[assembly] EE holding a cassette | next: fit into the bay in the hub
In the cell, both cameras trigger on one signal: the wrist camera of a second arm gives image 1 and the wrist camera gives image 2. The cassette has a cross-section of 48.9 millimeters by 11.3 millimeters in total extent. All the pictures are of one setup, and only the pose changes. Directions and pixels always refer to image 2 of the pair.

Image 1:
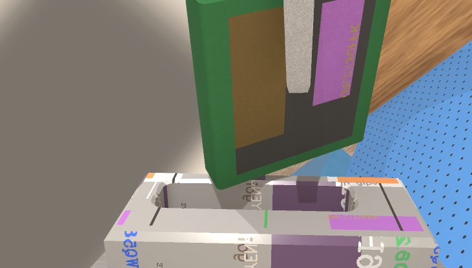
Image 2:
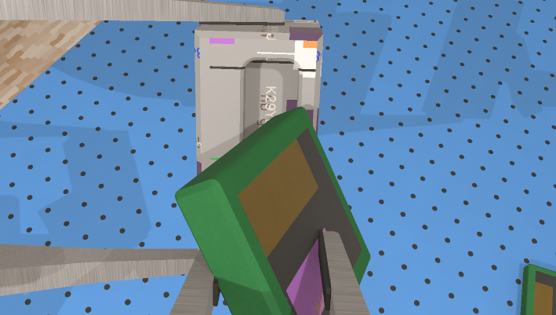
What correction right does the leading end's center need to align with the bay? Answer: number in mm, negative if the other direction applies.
-14.8
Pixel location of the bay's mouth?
[269, 150]
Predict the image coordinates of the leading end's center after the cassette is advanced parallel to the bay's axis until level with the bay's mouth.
[321, 180]

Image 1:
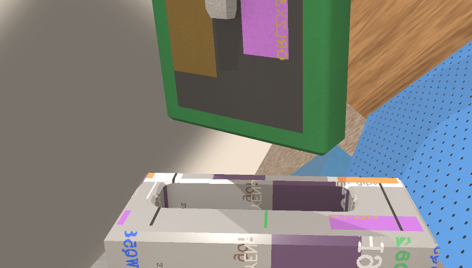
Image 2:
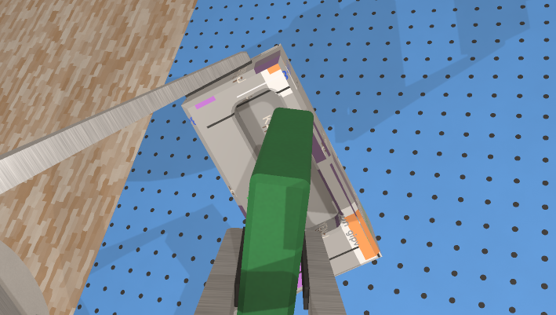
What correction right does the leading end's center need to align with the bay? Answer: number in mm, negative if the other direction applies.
+1.5
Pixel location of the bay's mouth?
[289, 168]
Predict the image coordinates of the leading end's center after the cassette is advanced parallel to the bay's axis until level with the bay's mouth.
[284, 166]

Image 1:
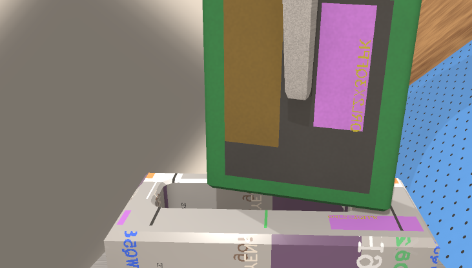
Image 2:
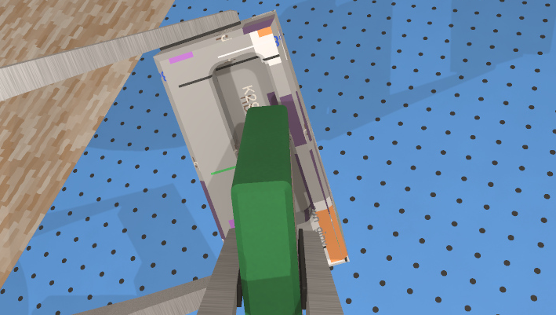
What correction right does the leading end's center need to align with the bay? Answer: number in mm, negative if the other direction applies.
-3.6
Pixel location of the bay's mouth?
[263, 147]
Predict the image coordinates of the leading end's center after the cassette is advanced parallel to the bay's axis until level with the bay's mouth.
[274, 183]
